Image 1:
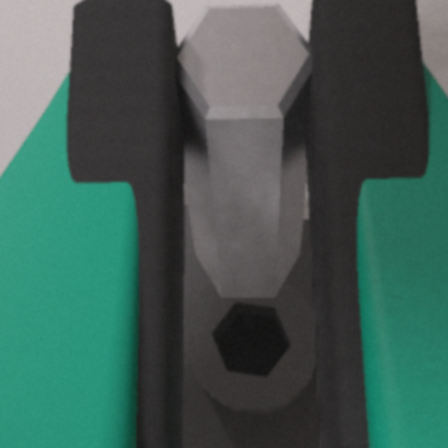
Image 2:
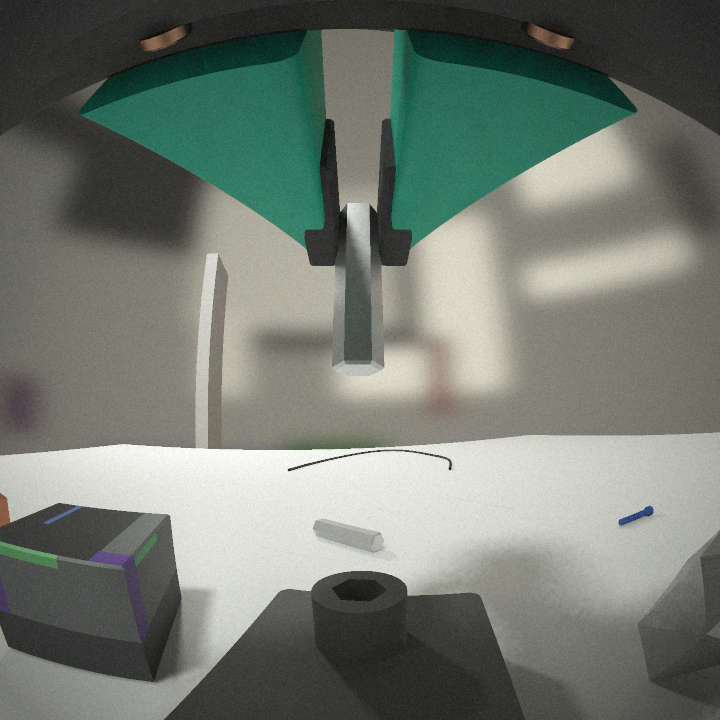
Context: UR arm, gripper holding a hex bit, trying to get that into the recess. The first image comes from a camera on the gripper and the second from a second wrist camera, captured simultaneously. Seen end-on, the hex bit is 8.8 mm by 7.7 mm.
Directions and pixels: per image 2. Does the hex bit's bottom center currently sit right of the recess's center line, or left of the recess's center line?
right
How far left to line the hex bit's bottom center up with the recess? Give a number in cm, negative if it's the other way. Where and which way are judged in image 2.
0.1
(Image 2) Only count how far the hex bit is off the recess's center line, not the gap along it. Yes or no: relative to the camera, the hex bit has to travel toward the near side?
Yes
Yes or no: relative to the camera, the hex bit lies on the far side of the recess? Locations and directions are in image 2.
Yes
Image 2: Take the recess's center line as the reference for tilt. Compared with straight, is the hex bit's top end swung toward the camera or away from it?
The top end is swung away from the camera.
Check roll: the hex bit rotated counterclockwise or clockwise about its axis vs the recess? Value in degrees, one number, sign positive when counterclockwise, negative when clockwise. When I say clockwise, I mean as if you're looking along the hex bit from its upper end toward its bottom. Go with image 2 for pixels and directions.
8.2
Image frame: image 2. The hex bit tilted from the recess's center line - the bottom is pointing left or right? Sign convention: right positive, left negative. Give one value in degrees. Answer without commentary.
-1.5
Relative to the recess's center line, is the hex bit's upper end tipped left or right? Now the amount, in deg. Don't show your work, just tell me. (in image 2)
right, 1.5°
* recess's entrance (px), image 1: (250, 339)
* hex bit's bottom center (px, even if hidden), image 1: (247, 256)
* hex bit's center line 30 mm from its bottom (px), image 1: (243, 91)
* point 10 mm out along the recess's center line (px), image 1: (248, 329)
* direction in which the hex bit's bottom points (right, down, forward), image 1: [0.12, 0.45, 0.88]
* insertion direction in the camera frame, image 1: [0.15, 0.30, 0.94]
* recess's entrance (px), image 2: (359, 589)
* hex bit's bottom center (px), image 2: (358, 370)
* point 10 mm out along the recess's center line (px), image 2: (357, 536)
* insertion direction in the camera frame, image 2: [0.03, 0.99, -0.16]
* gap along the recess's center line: 3.7 cm
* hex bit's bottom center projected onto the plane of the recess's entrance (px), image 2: (363, 581)
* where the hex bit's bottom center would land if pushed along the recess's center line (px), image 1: (256, 312)
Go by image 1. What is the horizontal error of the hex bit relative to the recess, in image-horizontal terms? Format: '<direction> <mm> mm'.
right 1 mm
